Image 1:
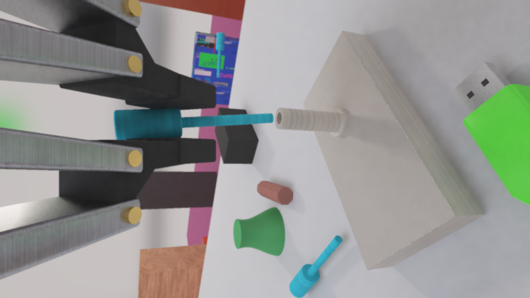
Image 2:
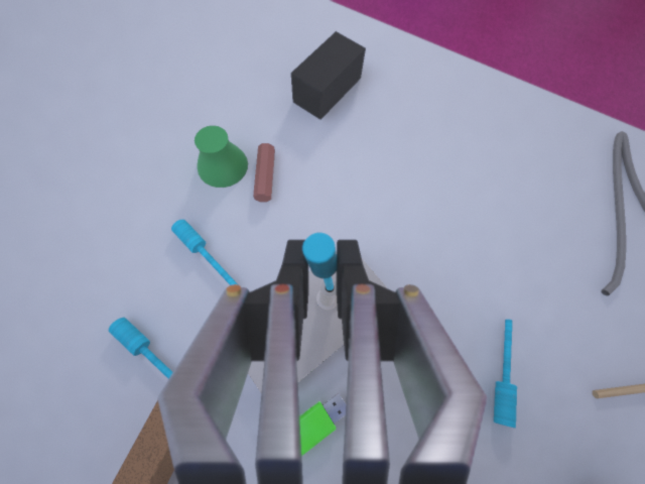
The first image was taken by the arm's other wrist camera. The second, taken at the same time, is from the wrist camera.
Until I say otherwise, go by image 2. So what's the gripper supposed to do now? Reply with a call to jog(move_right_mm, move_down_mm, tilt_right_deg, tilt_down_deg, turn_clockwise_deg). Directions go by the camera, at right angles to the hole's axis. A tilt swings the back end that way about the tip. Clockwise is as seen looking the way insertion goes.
jog(0.1, -0.2, 7, 0, 0)
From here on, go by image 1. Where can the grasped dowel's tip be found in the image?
(271, 118)
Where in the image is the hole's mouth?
(279, 118)
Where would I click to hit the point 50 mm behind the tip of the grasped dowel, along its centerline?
(153, 124)
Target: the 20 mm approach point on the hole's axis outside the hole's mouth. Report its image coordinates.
(236, 115)
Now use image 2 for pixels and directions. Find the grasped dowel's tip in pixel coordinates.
(329, 286)
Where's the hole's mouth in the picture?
(329, 287)
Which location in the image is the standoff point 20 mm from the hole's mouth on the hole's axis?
(331, 278)
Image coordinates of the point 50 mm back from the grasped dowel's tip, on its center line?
(321, 258)
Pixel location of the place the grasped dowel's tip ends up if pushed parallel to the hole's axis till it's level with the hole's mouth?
(329, 288)
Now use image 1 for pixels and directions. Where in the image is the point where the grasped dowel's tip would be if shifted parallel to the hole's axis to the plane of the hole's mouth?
(279, 118)
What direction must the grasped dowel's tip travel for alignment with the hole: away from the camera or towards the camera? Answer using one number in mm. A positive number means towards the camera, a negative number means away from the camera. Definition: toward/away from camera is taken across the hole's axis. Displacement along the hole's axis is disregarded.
-0.3
